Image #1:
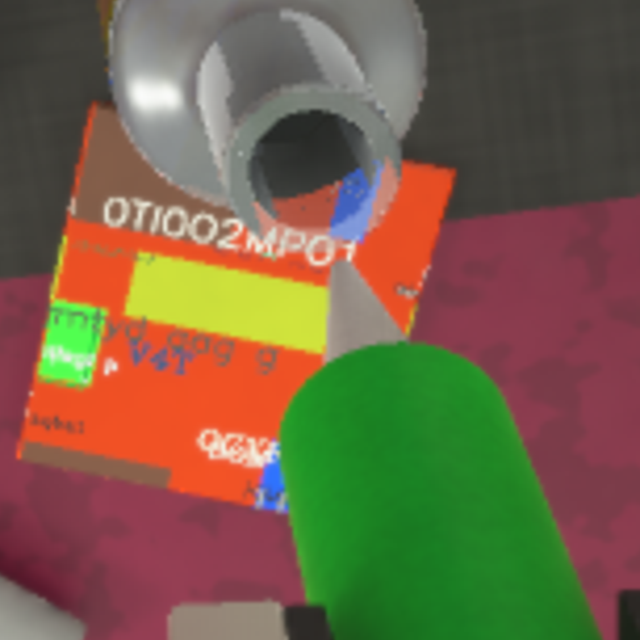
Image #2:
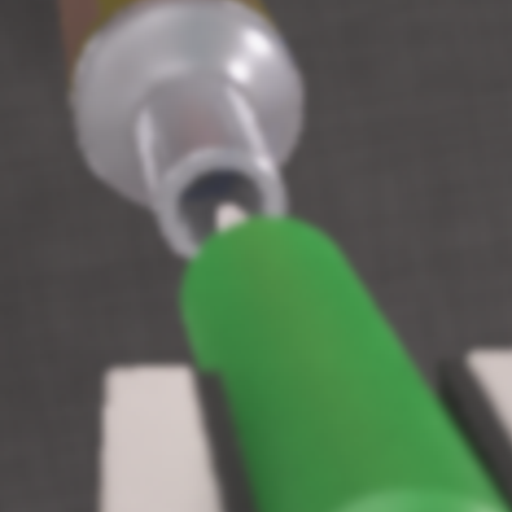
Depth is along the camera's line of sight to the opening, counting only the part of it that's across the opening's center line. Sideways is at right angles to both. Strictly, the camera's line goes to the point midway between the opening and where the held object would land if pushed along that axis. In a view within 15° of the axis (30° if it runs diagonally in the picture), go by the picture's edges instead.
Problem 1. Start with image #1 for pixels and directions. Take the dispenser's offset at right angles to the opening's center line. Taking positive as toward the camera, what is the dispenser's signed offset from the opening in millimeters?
-4 mm
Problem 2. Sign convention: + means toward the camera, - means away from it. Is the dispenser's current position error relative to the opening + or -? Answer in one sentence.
The error is -.
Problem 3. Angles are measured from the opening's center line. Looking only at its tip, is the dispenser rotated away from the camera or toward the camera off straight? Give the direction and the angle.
Toward the camera, 6°
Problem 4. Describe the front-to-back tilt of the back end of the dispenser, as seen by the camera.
Leaning away from the camera
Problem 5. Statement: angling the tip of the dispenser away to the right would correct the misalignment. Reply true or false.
false
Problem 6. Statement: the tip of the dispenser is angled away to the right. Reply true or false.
true
